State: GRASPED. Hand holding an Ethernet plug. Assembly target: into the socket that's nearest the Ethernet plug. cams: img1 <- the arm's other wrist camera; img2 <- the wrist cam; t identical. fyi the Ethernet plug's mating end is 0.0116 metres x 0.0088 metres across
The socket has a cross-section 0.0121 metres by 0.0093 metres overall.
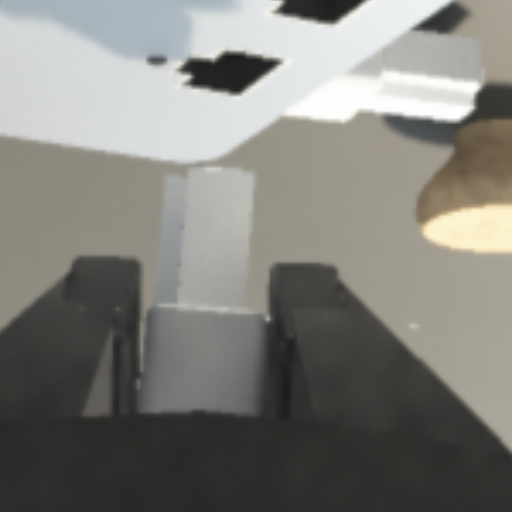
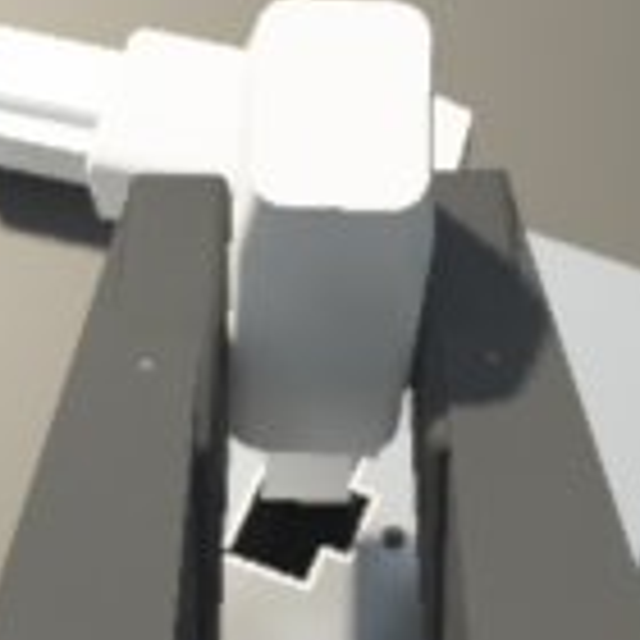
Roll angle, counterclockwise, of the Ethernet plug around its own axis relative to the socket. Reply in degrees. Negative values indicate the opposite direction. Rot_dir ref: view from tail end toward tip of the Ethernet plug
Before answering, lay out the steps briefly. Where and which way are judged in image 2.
Across its tip, its midline runs from [250, 427] to [364, 430]
Matched to the socket, that would run from [255, 408] to [360, 449]
So it's rolled about 21° counterclockwise
So: 21
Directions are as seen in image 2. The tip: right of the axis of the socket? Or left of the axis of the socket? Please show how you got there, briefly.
Tip at [307, 429], socket at [295, 502]
Gap along the axis ≈ 12.2 mm
Pushed straight in, it lands at [311, 491]
Its miss has a component of 15.8 px right
Scale that way ≈ 12.37 px/mm
Offset = 15.8 / 12.37 = 1.3 mm
So: Right
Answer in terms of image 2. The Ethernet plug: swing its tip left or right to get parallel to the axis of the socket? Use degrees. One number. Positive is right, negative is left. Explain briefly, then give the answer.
Tip at [307, 429]
30 mm back along its center line: [326, 250]
If it were straight, that would be at [298, 241]
The difference has a component of 27.2 px right
At about 14.93 px/mm, that's 27.2 / 14.93 = 1.8 mm
Its tail end leans asin(1.8 / 30) = 3° that way, so its tip points left
So: 3
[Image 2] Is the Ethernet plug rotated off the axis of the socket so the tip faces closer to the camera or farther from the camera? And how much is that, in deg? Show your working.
If it were straight, the Ethernet plug would be seen about 24° from end-on
It's seen about 23° from end-on
Its tail end leans 24 - 23 = 1° closer to the camera, so its tip points farther from the camera
So: 1° farther
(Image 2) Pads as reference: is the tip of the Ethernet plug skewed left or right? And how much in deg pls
3° left
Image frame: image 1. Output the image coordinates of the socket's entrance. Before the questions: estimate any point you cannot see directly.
[232, 72]
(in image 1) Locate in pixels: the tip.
[218, 185]
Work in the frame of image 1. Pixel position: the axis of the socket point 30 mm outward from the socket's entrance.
[228, 353]
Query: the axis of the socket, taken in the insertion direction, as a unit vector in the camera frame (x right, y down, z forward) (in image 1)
[0.00, -0.96, 0.29]
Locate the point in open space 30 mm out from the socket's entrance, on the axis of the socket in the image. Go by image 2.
[285, 335]
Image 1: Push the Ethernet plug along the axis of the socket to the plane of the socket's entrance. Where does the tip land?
[220, 75]
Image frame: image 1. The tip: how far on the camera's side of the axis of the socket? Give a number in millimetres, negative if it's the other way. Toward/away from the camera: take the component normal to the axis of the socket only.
-0.9
